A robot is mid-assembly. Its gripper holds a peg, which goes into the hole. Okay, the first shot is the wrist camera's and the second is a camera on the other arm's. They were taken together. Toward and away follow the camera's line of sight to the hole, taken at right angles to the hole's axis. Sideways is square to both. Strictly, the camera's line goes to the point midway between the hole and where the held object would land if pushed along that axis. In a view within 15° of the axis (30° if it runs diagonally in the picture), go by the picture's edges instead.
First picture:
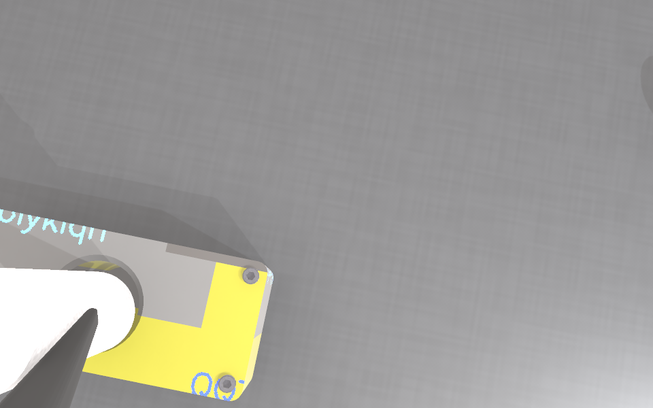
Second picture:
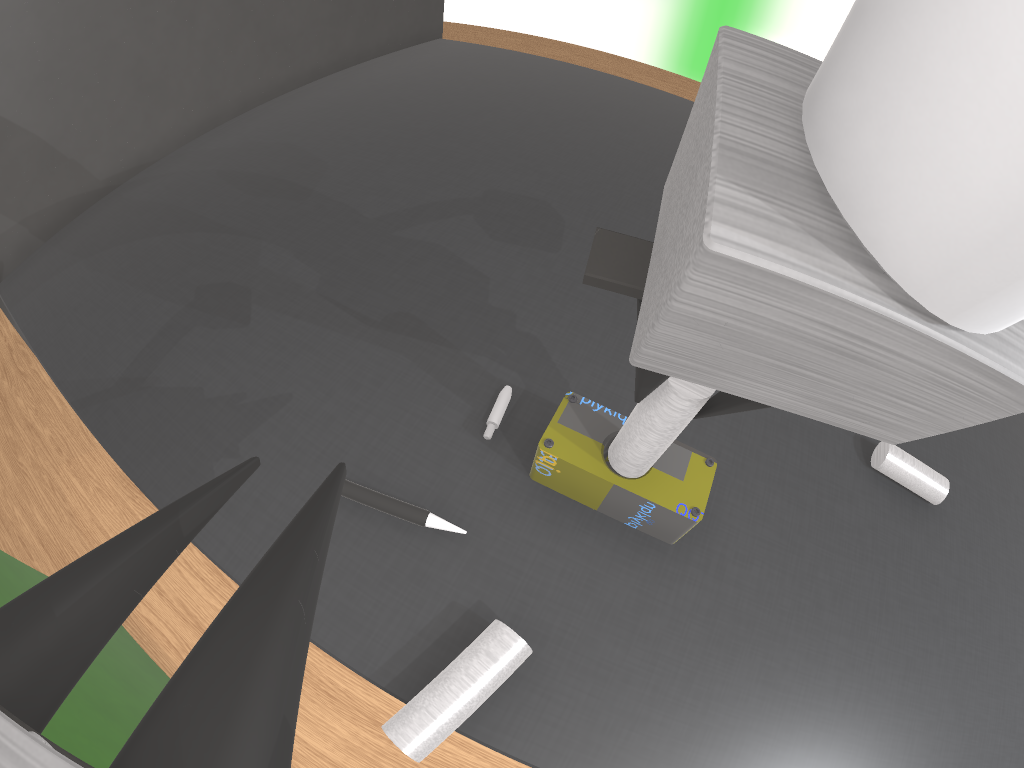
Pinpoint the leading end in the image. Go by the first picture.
(94,311)
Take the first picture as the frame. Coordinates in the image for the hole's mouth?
(94,303)
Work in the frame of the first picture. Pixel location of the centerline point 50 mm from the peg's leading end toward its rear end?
(36,322)
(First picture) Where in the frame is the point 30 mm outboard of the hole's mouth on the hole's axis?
(59,304)
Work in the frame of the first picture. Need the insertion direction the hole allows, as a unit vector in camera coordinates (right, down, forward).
[-0.04, 0.16, 0.99]
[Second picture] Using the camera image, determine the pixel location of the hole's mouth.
(628,454)
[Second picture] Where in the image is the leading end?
(629,457)
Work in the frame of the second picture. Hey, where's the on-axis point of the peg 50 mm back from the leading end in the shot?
(662,414)
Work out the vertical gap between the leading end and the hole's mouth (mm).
1.8 mm
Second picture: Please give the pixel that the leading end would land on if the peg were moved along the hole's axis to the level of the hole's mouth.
(628,458)
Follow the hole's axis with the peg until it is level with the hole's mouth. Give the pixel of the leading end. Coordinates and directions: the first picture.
(95,311)
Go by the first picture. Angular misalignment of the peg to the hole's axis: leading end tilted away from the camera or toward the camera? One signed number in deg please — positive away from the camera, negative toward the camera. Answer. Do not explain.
2
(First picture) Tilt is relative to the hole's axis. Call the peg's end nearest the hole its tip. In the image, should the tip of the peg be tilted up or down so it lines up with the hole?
down
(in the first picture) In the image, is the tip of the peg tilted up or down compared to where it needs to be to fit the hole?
up
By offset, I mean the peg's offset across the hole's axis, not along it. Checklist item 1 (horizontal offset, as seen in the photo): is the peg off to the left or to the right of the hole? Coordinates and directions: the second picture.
Right
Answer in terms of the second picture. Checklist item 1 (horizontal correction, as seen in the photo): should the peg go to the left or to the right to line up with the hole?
Left
